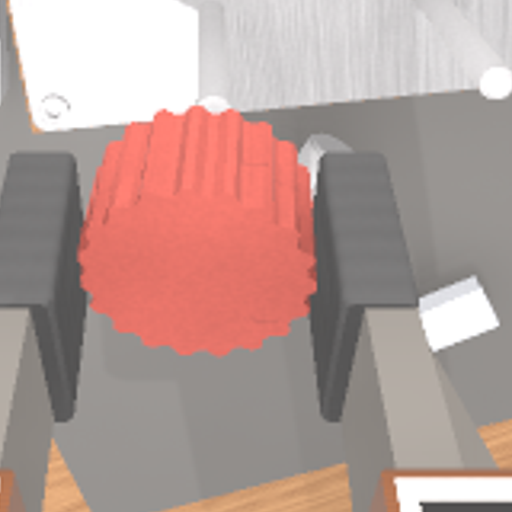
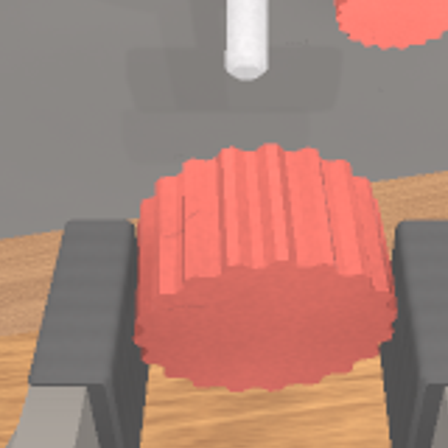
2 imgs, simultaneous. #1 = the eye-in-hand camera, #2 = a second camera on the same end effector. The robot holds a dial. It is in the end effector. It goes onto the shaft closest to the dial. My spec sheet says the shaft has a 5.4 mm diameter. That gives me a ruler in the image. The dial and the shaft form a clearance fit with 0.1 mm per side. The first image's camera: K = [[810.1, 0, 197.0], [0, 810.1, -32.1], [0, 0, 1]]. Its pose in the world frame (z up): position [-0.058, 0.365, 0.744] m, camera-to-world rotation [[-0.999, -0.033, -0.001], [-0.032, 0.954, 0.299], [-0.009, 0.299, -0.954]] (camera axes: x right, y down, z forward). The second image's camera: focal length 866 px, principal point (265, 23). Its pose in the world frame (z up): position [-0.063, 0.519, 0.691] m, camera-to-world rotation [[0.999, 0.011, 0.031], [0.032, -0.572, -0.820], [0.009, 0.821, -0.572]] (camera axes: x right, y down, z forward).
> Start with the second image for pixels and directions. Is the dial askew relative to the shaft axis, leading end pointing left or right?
left
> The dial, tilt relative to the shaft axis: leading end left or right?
left
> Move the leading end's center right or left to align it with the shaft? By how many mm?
left, 1.5 mm
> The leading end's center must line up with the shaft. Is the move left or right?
left
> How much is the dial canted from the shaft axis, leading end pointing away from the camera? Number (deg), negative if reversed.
12
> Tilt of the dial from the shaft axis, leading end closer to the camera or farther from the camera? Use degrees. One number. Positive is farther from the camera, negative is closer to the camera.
12
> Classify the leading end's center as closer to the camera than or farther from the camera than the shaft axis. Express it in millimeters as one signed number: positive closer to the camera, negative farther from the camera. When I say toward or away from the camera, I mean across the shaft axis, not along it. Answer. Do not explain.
0.3
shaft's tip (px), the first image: (213, 114)
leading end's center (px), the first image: (203, 190)
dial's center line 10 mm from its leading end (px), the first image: (198, 251)
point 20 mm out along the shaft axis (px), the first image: (214, 187)
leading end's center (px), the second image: (258, 220)
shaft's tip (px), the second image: (246, 72)
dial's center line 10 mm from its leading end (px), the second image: (264, 298)
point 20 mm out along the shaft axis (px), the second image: (246, 219)
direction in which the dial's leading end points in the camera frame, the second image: [-0.07, -0.68, 0.73]
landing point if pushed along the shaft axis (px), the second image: (257, 71)
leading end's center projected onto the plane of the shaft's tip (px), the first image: (203, 116)
